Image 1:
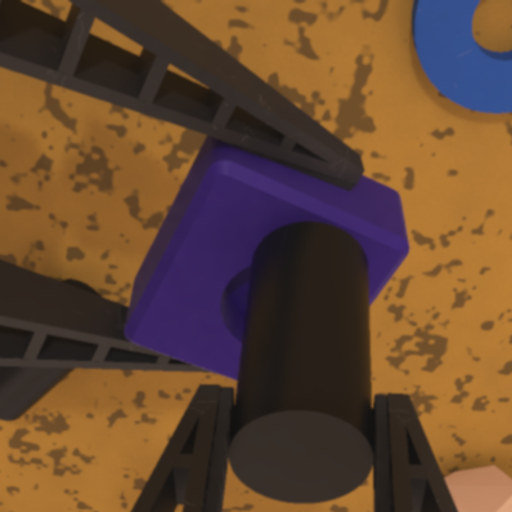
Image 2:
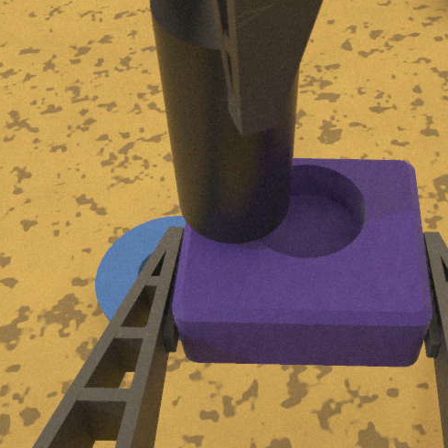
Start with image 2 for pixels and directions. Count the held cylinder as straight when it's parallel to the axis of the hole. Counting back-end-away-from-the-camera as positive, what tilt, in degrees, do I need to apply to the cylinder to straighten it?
2 degrees
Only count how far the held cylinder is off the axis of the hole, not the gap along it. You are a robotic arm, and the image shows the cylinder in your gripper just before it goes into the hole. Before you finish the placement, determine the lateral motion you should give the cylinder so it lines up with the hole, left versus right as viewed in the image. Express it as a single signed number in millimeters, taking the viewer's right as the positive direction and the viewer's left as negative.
+16.1 mm
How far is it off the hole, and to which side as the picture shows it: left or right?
16.1 mm to the left
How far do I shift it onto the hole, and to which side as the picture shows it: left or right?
16.1 mm to the right
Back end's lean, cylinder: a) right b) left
a
